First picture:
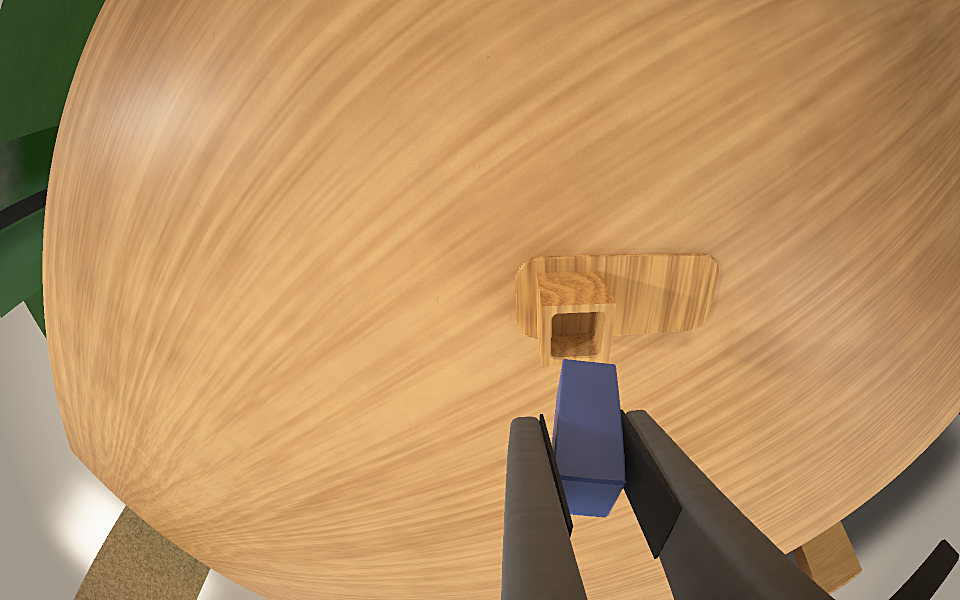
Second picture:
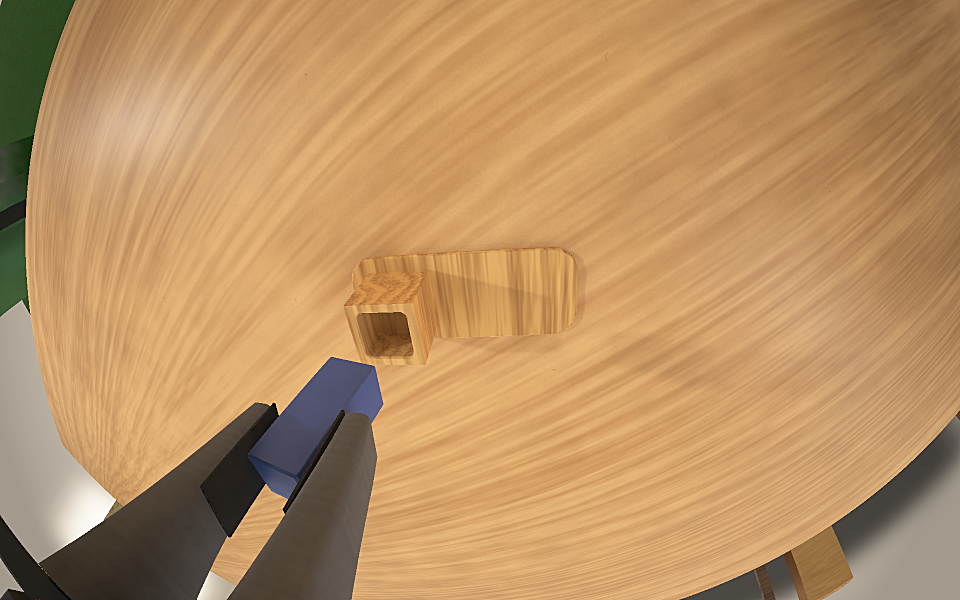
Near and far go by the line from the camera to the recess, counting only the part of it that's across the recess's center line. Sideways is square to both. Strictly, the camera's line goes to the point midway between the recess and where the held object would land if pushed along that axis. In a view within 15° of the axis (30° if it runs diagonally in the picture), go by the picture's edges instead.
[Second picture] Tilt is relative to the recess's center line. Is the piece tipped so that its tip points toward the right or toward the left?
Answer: Its tip points toward the right.

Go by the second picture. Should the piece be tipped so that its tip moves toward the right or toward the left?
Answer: Its tip should move toward the left.

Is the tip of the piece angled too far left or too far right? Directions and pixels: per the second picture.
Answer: Too far right

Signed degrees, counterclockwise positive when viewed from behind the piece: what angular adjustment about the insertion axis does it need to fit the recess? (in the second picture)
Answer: +4

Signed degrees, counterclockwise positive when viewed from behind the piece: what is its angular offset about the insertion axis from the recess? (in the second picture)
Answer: -4

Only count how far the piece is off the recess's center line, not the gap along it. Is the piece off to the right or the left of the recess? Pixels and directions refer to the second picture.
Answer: It's off to the left.
